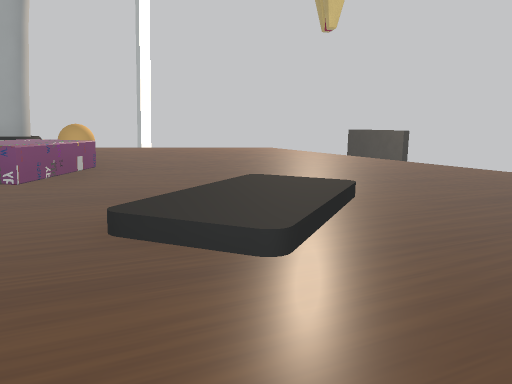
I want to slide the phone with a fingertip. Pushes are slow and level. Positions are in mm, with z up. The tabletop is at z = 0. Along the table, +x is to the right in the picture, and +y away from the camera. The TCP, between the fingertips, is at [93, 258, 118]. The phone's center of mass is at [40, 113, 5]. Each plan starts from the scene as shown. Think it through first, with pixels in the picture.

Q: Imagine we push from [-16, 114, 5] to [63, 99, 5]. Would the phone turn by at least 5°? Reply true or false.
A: Center of mass: [261, 200]
Path: [148, 196] to [309, 205]
Looking along the push, its line passes 10 mm right of the center of mass.
Pushing on the right turns it counterclockwise.
Answer: true

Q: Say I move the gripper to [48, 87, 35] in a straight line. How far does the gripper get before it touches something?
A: Path of the gripper's tip: [328, 30] to [280, 142]
Height above the table: 118 mm to 35 mm
Nothing is in the way.
Answer: All the way

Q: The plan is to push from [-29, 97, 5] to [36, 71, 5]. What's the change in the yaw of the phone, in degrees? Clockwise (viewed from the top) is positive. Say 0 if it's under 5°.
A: Center of mass: [261, 200]
Path: [111, 201] to [250, 216]
Looking along the push, its line passes 41 mm right of the center of mass.
Pushing on the right turns it counterclockwise.
Answer: -30

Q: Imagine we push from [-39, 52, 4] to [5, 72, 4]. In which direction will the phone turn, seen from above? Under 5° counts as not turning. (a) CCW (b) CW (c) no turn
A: Center of mass: [261, 200]
Path: [43, 224] to [176, 215]
Looking along the push, its line passes 23 mm right of the center of mass.
Pushing on the right turns it counterclockwise.
Answer: a

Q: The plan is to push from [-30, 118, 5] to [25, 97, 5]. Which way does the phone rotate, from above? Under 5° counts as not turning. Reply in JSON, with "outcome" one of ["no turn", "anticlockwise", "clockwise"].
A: Center of mass: [261, 200]
Path: [124, 194] to [227, 204]
Looking along the push, its line passes 21 mm right of the center of mass.
Pushing on the right turns it counterclockwise.
Answer: {"outcome": "anticlockwise"}

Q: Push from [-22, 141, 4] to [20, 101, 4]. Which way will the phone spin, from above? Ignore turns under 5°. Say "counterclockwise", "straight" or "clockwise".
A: Center of mass: [261, 200]
Path: [149, 189] to [217, 203]
Looking along the push, its line passes 23 mm right of the center of mass.
Pushing on the right turns it counterclockwise.
Answer: counterclockwise
